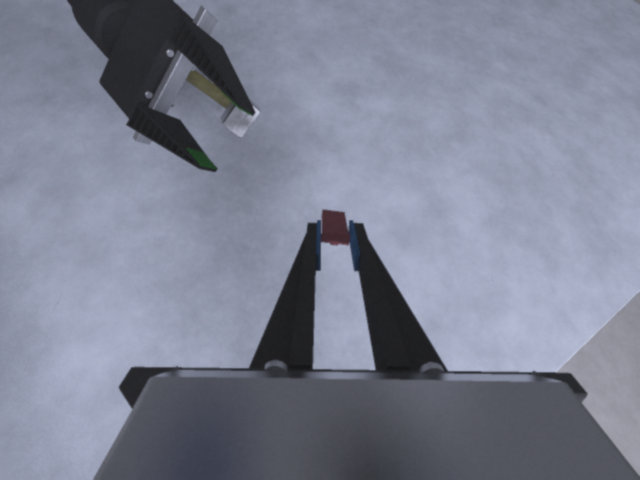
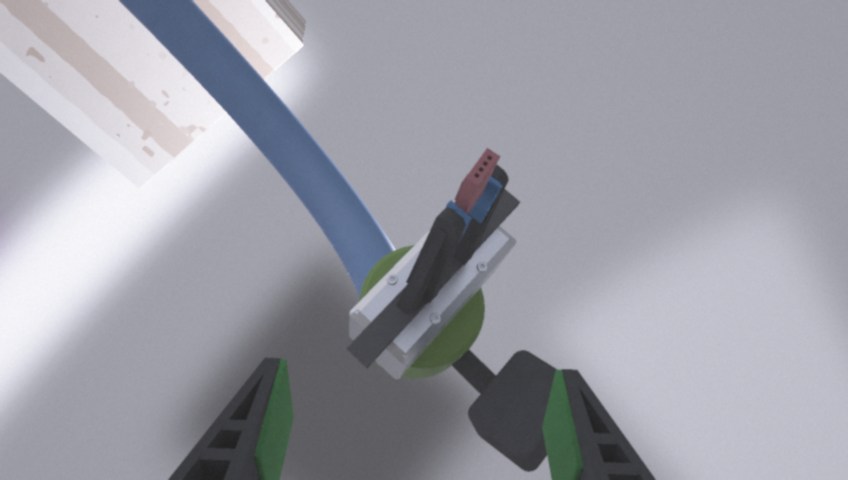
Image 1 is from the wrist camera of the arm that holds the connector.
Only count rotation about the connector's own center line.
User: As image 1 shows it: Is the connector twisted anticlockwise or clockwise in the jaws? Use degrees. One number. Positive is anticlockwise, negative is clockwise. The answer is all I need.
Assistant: -8

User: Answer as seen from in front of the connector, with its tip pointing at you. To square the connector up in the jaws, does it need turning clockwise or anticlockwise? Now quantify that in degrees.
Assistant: Clockwise, 8°

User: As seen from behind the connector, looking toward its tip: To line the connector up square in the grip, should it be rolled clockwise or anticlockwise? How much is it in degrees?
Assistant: Anticlockwise, 8°
